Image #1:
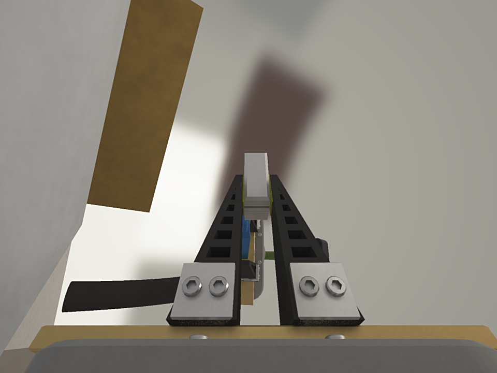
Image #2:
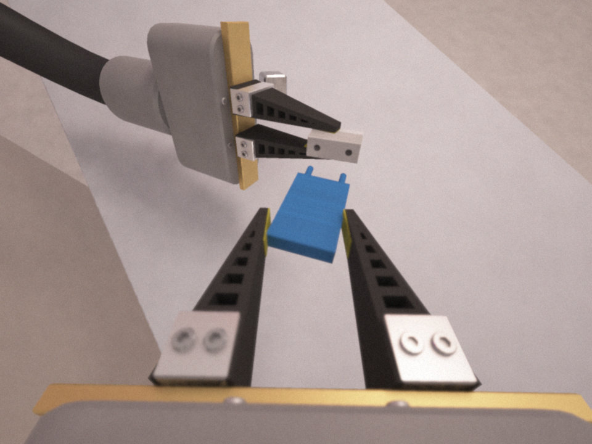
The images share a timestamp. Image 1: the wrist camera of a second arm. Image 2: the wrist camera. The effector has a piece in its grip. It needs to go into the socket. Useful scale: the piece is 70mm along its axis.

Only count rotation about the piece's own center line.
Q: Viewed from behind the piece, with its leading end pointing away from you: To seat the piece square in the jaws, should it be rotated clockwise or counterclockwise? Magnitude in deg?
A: counterclockwise, 4.7°

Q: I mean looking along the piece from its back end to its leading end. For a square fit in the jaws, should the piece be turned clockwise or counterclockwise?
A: counterclockwise

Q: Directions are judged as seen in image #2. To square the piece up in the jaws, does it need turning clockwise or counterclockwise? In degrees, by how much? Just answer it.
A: counterclockwise, 4.7°

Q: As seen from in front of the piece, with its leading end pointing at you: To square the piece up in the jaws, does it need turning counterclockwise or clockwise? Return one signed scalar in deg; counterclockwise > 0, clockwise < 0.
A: -4.7
